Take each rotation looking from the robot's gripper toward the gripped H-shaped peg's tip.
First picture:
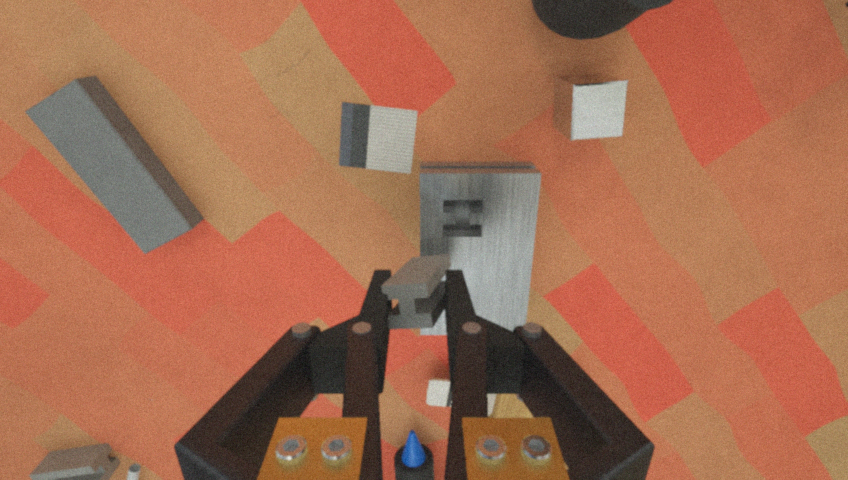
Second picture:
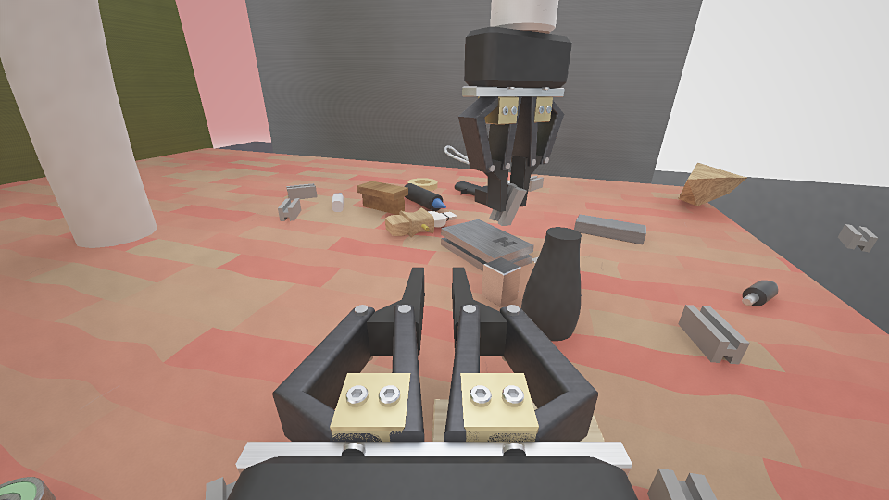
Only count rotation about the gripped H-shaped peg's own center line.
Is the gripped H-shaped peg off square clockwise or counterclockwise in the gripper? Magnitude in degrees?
9 degrees counterclockwise
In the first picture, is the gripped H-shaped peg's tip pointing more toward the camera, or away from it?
away
